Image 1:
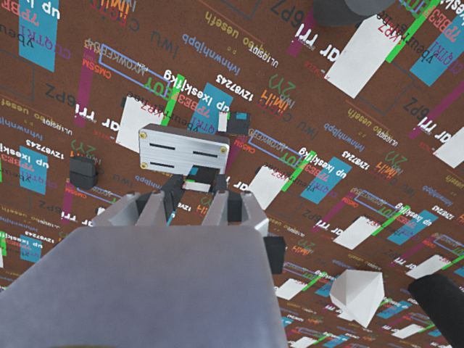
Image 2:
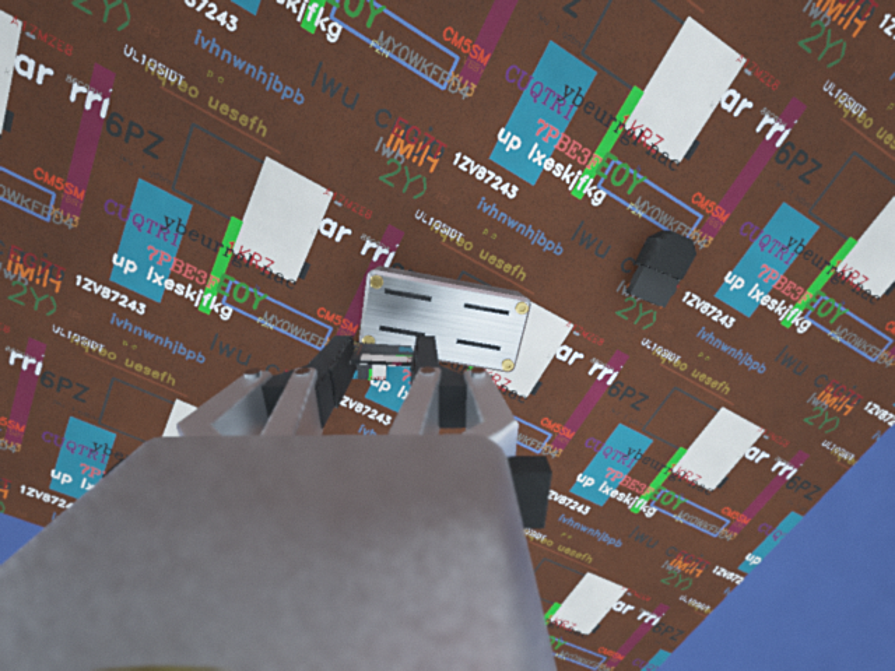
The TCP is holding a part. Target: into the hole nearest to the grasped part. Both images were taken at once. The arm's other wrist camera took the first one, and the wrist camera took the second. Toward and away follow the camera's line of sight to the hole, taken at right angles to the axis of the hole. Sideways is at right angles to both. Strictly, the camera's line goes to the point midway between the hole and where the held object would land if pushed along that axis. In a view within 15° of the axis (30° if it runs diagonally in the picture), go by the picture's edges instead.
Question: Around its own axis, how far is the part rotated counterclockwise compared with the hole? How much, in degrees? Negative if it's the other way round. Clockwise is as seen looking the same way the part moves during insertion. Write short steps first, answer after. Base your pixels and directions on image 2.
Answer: Across its leading end, its midline runs from (358, 344) to (411, 347)
Matched to the hole, that would run from (358, 342) to (411, 349)
So it's rolled about 5° counterclockwise
So: 5

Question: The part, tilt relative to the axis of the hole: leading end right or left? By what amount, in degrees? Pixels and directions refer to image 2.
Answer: Left, 4°

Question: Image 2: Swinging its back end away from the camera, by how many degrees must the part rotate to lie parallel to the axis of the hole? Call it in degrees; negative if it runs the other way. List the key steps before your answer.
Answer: Leading end at (385, 346)
30 mm back along its center line: (383, 361)
If it were straight, that would be at (374, 370)
The difference has a component of 10.8 px towards the camera
At about 2.44 px/mm, that's 10.8 / 2.44 = 4.4 mm
Its back end leans asin(4.4 / 30) = 8° that way, so its leading end points away from the camera
So: 8
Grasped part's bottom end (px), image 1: (206, 167)
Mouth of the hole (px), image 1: (205, 154)
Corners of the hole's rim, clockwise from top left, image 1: (192, 150), (217, 155), (217, 157), (192, 153)
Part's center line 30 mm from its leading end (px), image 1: (197, 189)
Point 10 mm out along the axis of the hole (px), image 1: (203, 158)
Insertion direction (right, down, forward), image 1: [0.01, -0.48, 0.88]
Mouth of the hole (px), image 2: (402, 331)
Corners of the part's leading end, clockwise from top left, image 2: (358, 342), (411, 345), (411, 349), (358, 346)
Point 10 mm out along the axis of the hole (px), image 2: (400, 337)
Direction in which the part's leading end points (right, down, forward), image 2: [-0.15, -0.17, 0.97]
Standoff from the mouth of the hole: 27.6 mm
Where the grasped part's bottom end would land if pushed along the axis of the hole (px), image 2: (392, 330)
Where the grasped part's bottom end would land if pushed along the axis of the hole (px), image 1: (210, 155)

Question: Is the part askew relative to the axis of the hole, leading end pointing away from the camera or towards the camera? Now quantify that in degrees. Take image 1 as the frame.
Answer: Towards, 8°

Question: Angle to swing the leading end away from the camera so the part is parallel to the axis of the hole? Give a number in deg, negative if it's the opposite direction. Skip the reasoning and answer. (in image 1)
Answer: 8
